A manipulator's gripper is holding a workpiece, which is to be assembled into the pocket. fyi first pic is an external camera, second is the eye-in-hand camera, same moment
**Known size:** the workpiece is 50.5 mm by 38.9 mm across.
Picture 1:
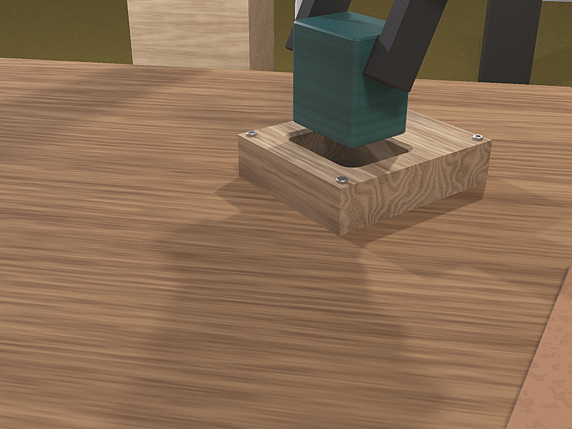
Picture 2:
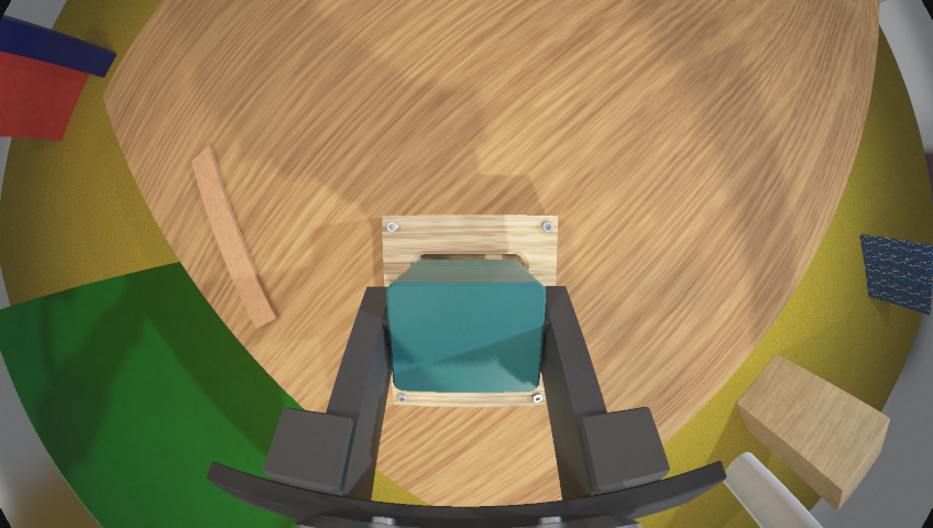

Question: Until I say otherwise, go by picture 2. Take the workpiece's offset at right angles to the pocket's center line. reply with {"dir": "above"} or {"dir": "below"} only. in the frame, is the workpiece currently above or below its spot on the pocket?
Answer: {"dir": "above"}
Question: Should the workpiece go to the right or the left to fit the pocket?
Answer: It should go to the right.
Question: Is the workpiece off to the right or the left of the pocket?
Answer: It's off to the left.
